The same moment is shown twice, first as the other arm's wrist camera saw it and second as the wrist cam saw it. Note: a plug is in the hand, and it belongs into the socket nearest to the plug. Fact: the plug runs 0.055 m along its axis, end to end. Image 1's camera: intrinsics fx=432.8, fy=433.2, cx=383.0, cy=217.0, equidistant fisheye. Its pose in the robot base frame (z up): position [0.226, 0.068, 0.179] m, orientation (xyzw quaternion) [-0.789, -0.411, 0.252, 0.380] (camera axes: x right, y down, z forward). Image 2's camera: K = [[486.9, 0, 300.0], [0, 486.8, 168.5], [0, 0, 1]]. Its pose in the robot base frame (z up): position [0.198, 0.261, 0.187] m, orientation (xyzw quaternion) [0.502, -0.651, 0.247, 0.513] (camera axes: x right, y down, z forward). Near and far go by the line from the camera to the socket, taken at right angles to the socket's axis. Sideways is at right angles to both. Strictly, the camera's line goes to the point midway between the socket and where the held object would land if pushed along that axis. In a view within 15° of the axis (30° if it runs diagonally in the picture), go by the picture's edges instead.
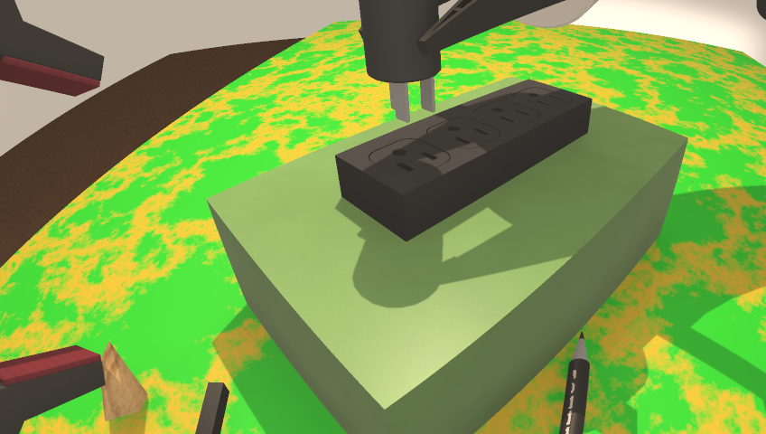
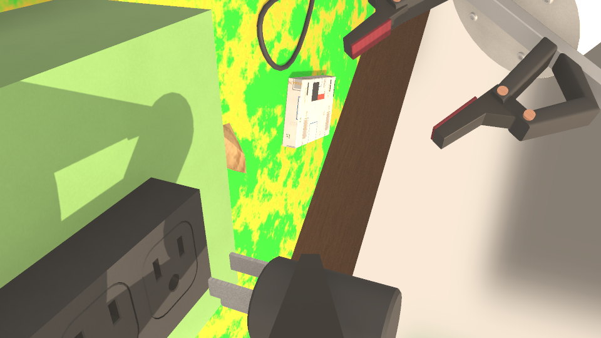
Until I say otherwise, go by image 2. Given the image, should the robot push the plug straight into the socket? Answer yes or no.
Yes. It's lined up and straight, so slide it straight in.
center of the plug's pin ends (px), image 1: [407, 111]
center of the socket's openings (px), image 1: [408, 156]
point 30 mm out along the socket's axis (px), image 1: [404, 85]
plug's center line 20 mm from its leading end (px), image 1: [403, 61]
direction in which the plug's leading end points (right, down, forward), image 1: [0.09, 0.80, 0.59]
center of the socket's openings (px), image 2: [172, 269]
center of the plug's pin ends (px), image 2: [221, 284]
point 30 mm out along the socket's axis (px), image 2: [250, 294]
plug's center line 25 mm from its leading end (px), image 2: [292, 306]
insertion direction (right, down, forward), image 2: [-0.92, -0.19, 0.35]
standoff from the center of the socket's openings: 19.5 mm
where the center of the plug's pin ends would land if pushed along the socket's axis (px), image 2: [171, 268]
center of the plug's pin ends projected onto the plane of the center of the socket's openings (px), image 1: [409, 156]
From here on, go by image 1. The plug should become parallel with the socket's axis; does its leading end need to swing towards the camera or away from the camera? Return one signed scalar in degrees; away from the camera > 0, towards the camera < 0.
-1
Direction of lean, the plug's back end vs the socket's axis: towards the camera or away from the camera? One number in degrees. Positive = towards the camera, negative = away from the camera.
+1
